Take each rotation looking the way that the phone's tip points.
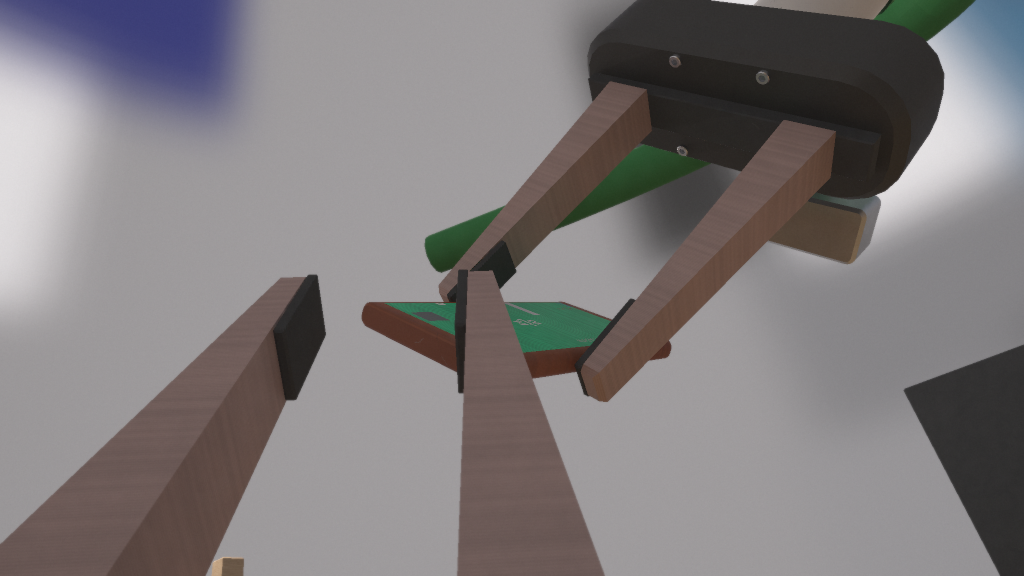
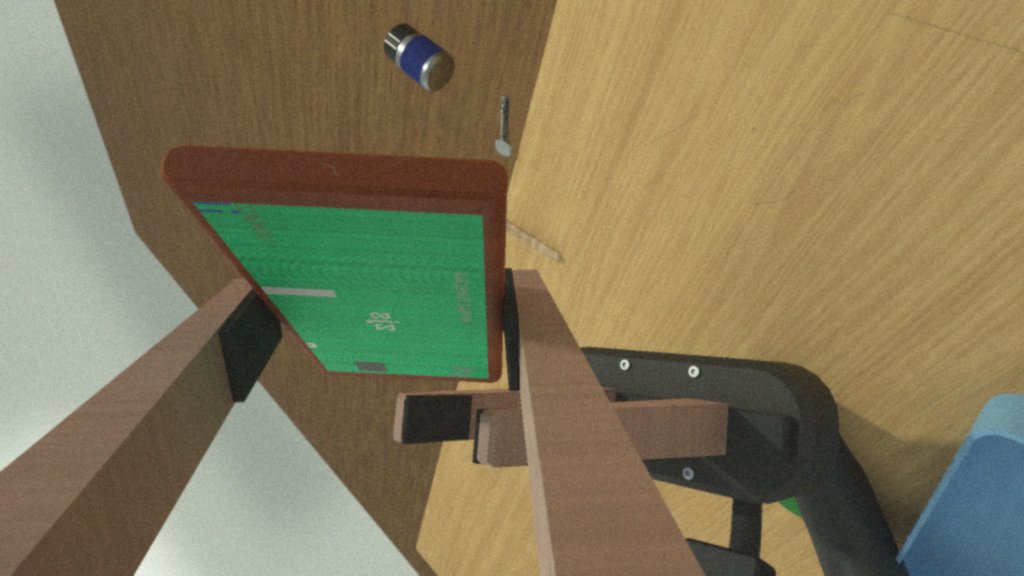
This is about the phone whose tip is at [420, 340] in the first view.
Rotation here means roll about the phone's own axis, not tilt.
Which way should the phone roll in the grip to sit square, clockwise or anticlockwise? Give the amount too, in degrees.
Anticlockwise, 5°
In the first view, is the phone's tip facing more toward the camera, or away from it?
Toward
